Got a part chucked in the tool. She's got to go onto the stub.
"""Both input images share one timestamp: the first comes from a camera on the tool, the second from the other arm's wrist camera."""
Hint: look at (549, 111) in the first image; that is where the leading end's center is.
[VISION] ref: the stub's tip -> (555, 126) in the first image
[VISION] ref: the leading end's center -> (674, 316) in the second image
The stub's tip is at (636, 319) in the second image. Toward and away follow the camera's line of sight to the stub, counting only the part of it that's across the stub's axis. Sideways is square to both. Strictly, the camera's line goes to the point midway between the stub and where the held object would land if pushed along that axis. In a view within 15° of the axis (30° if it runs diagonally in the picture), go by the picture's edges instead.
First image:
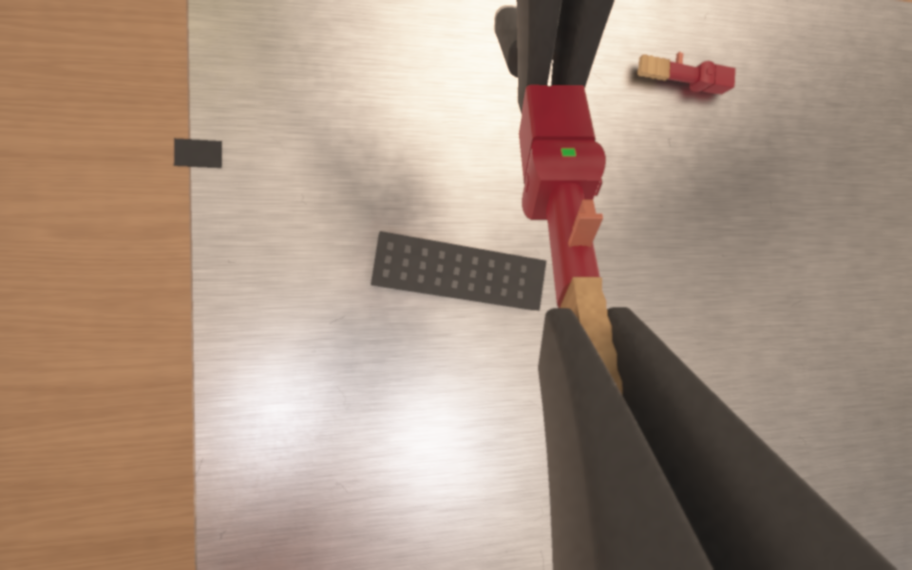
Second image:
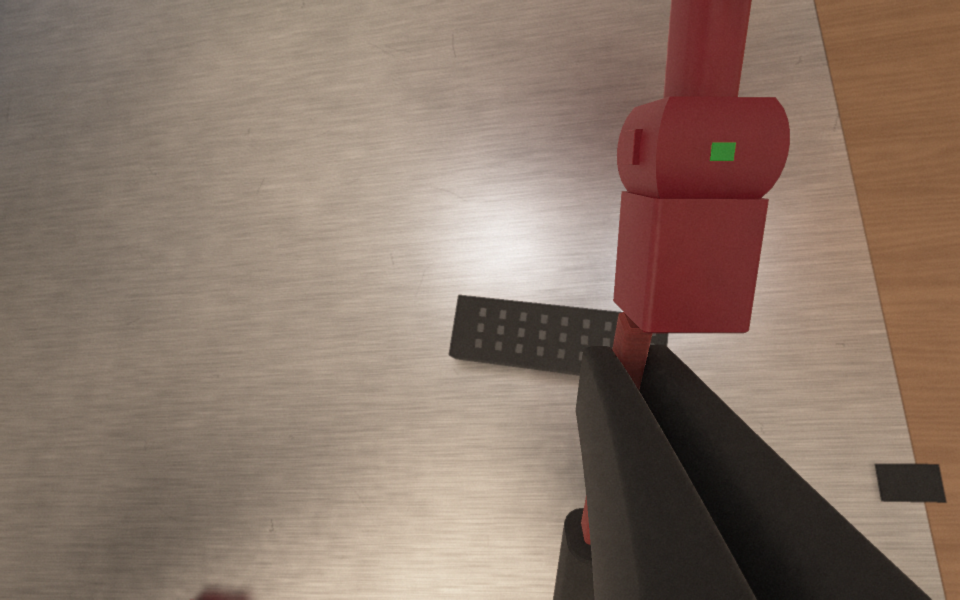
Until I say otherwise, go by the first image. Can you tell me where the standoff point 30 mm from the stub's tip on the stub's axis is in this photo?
(579, 178)
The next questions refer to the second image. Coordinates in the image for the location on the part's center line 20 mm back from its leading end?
(689, 182)
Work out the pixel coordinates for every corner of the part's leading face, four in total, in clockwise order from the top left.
(611, 301), (699, 301), (752, 334), (643, 334)
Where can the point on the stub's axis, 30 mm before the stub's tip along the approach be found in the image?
(672, 142)
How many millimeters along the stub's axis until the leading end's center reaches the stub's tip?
5 mm
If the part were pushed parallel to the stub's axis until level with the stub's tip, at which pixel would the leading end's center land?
(667, 342)
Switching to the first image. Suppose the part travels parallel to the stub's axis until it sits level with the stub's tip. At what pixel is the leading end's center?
(546, 104)
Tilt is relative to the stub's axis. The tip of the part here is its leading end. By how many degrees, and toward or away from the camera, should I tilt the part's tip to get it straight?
16 degrees, away from the camera.
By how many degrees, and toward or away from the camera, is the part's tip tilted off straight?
16 degrees, toward the camera.
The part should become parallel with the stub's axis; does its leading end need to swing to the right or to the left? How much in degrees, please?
10° left
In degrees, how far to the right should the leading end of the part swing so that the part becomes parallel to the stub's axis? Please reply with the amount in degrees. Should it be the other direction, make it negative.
-10
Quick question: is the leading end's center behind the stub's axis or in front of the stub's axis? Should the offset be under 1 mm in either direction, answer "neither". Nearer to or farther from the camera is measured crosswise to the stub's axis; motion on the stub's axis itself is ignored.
in front
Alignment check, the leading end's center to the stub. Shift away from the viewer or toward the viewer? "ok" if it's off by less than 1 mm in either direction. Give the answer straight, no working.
away
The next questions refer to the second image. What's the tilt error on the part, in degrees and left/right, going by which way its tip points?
7° right
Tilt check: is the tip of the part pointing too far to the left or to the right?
right
